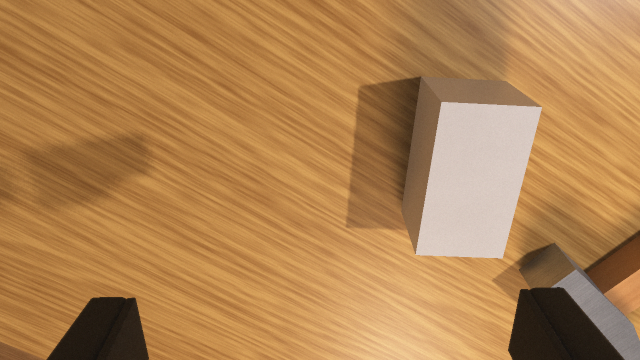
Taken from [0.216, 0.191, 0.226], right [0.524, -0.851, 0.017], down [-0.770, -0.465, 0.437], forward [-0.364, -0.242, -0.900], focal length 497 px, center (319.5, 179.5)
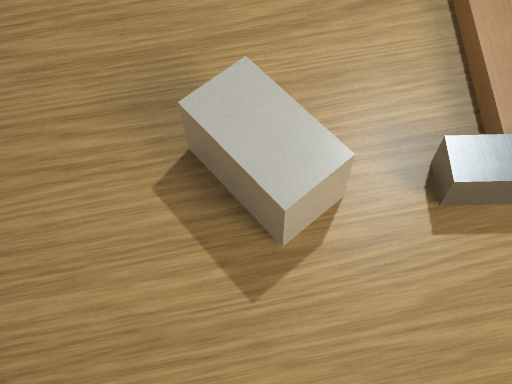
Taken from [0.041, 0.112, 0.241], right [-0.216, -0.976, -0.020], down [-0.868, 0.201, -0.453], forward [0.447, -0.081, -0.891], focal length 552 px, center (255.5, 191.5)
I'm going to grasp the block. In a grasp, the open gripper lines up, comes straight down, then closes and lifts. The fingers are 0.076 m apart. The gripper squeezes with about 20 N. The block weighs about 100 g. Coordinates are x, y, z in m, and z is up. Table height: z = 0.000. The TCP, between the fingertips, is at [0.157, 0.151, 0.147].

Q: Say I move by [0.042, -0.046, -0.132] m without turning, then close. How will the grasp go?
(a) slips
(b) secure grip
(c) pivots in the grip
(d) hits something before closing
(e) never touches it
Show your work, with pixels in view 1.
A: Open fingertips: [372, 91] and [546, 88]
Their height above the table: 0.015 m
Way in: clear.
The fingers overlap it by 0.025 m from their tips.
Width at the pads: 0.039 m
Once gripped, the pads press on it head-on.
Weight: about 100 g
Center of mass: [461, 166], 0.034 m horizontally from the middle of where it's gripped
The pads can hold that.
Answer: b

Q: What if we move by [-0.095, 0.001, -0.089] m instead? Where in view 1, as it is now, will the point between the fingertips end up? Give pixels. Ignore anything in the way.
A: [203, 325]

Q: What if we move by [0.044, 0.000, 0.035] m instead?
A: [555, 279]

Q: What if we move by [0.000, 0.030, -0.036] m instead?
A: [226, 179]

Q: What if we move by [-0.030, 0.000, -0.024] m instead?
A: [267, 334]
